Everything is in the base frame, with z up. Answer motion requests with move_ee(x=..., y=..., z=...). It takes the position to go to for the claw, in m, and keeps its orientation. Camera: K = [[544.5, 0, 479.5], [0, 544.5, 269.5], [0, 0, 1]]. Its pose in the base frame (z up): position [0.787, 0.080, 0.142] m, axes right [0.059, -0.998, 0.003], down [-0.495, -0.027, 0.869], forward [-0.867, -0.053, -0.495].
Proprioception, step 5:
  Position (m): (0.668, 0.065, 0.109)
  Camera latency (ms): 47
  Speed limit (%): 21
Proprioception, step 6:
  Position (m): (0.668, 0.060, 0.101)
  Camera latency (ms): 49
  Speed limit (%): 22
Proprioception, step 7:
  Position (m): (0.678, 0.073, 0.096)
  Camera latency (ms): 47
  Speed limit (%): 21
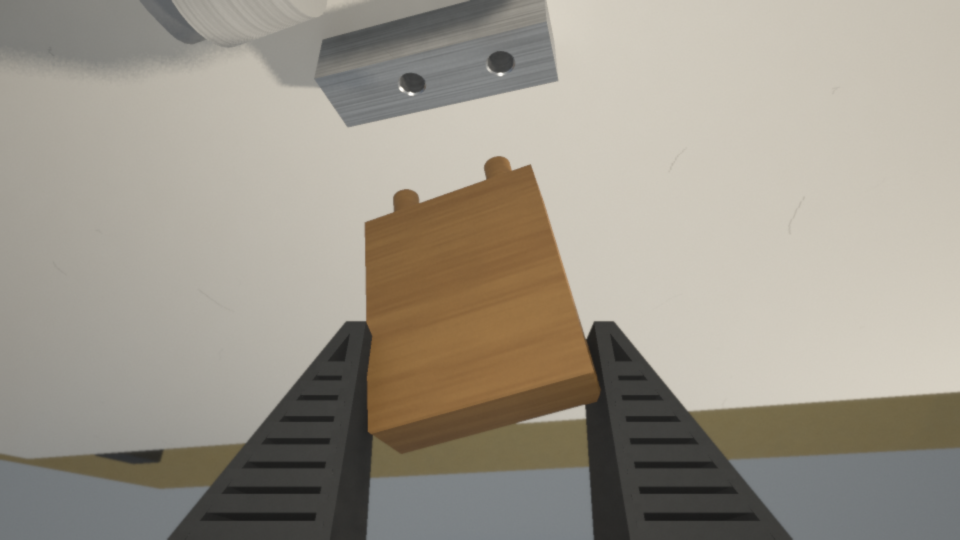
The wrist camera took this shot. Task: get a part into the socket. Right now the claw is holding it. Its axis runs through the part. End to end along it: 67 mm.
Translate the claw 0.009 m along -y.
move_ee(x=0.678, y=0.064, z=0.096)

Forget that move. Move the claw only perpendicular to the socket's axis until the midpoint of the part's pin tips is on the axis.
move_ee(x=0.687, y=0.073, z=0.096)

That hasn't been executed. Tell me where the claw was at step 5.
(0.668, 0.065, 0.109)
